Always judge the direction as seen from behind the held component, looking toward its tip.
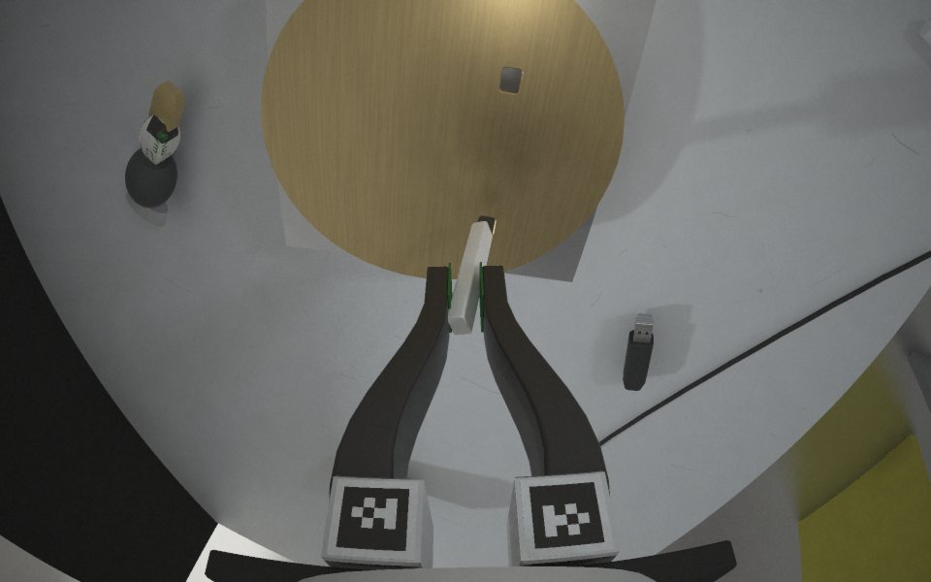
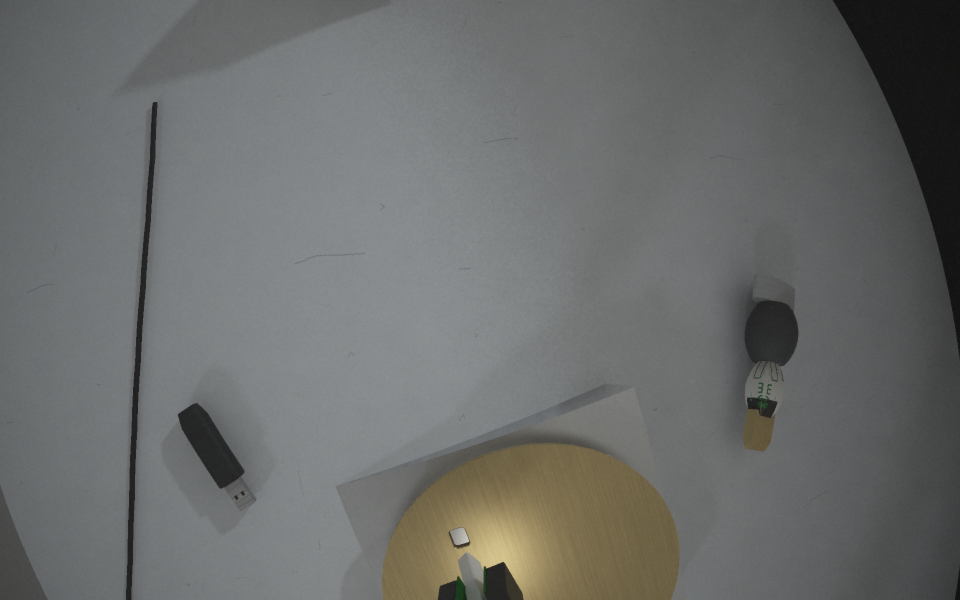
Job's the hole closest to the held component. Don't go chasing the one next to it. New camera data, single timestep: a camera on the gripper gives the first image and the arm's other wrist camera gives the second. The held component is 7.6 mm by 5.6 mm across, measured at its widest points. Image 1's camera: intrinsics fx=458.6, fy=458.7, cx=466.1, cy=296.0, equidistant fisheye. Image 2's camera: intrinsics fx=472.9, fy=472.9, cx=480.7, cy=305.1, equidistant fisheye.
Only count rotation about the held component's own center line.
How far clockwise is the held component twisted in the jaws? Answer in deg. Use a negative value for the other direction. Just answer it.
-19
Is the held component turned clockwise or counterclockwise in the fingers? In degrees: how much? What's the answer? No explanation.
19° counterclockwise
